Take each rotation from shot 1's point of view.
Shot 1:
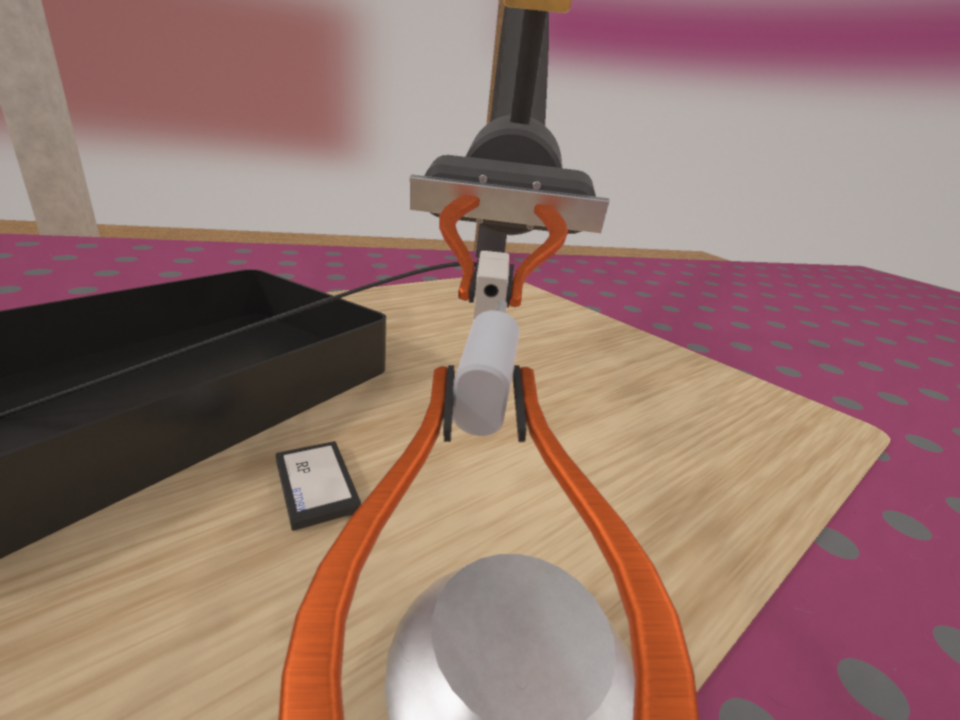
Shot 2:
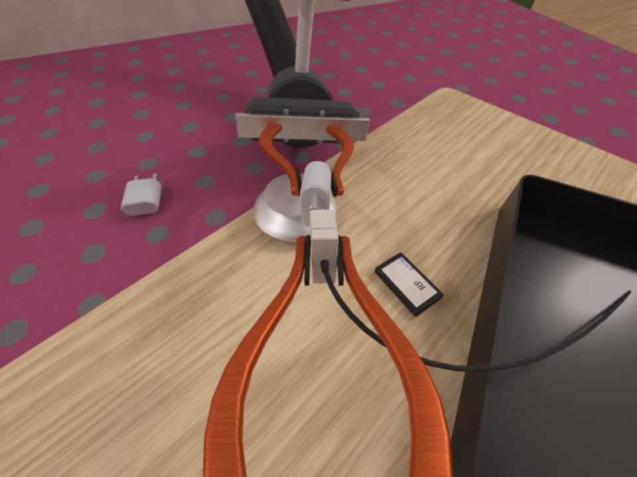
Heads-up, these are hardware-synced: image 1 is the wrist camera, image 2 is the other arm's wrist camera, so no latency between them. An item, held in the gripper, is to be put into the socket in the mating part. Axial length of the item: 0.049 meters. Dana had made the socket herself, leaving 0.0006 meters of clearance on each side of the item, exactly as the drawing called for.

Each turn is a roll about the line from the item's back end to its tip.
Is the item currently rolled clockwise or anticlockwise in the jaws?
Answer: clockwise
